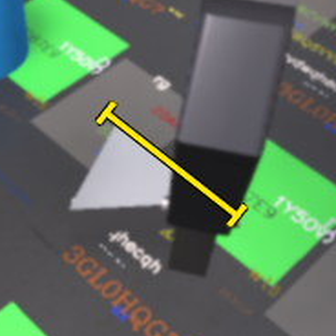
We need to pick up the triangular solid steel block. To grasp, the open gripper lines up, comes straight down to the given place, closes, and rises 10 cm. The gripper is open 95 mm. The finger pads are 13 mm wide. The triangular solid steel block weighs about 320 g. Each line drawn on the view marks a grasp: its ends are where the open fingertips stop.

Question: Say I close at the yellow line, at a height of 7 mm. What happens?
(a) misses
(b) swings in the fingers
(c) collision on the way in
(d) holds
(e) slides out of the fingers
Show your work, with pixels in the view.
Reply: Open fingertips: [106, 112] and [237, 215]
Way in: clear.
Between the pads: nothing. They close 4 mm to the side of it.
Answer: a
